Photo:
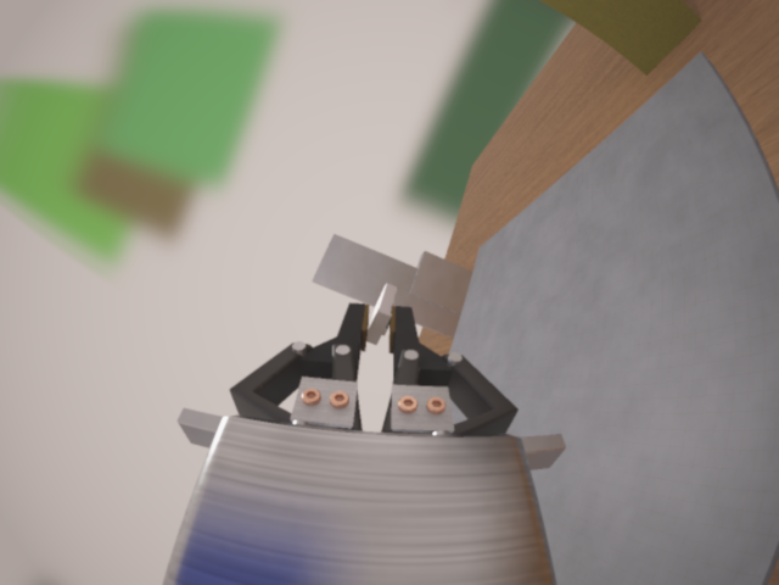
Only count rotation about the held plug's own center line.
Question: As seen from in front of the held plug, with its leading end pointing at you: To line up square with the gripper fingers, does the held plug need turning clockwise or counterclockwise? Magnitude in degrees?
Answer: 18 degrees clockwise
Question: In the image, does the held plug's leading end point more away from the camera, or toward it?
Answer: away
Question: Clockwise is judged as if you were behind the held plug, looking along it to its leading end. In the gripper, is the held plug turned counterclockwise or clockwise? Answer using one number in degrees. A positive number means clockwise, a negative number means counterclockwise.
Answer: 18
